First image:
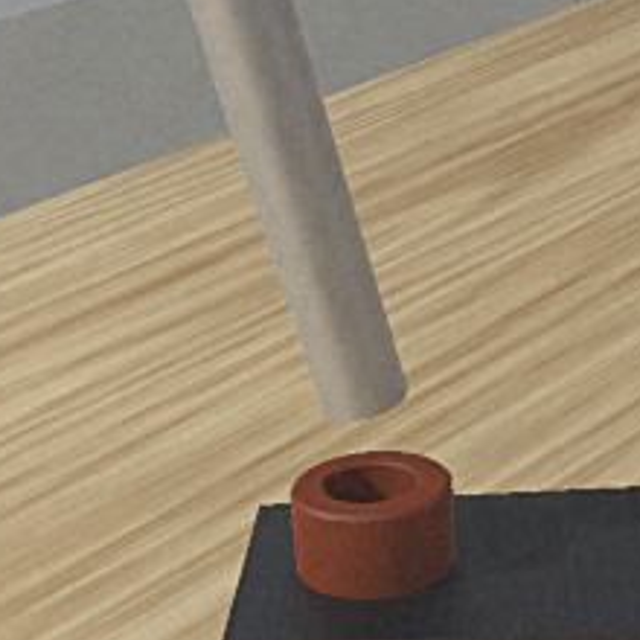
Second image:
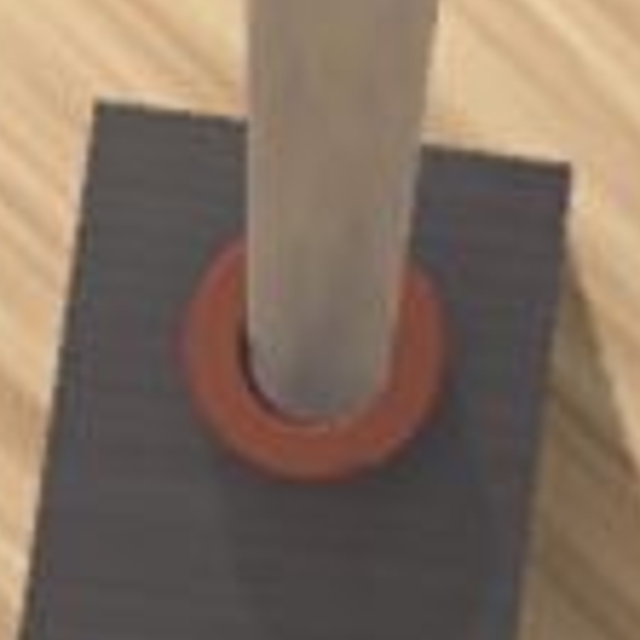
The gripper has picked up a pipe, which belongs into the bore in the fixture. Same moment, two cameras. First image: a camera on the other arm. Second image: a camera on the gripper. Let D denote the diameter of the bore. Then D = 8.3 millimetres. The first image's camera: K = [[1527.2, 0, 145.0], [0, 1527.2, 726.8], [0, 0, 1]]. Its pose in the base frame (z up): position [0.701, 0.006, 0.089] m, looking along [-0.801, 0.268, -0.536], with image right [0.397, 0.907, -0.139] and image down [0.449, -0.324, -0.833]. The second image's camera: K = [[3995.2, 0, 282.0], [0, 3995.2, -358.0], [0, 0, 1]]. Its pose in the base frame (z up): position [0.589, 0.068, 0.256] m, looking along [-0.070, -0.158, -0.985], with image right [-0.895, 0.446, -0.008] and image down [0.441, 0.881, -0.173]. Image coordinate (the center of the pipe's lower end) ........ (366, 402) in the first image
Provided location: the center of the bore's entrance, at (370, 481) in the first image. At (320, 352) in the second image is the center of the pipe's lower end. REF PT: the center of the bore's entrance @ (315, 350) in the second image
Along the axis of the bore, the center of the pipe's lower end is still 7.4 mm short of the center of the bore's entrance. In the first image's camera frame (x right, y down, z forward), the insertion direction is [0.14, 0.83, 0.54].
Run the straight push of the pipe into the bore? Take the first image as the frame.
No. Tilt the pipe's back end 13° right, pivoting on its tip. Then guide it straight in.
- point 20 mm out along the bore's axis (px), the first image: (355, 260)
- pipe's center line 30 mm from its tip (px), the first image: (257, 55)
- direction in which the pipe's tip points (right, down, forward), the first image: [0.35, 0.80, 0.49]
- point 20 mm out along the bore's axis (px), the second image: (315, 350)
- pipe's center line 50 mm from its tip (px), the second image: (336, 88)
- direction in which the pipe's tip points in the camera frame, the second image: [-0.01, 0.38, 0.92]
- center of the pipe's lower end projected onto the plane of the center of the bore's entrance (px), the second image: (320, 352)
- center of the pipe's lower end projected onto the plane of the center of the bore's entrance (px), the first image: (371, 480)
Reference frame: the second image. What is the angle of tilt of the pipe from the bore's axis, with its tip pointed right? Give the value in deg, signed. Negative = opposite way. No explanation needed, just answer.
-1
